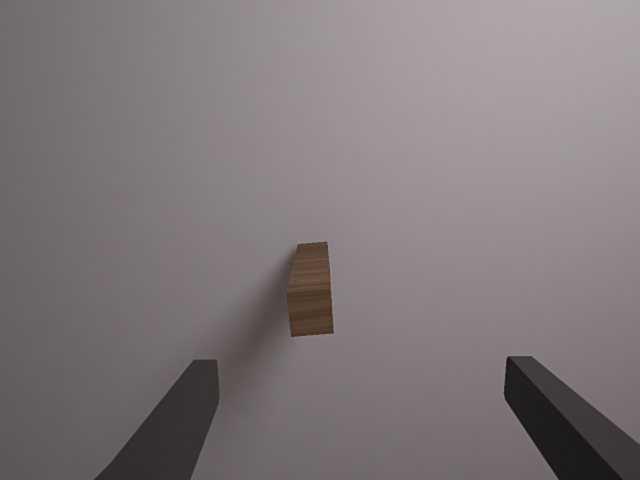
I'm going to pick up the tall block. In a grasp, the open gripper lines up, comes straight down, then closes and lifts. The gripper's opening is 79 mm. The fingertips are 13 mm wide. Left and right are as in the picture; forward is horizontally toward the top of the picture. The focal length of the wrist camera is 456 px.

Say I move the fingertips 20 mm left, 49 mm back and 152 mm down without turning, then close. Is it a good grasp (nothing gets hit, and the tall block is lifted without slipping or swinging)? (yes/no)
yes

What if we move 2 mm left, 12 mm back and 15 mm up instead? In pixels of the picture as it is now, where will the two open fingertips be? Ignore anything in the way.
(198, 452) and (514, 449)

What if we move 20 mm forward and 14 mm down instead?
(225, 291) and (492, 288)
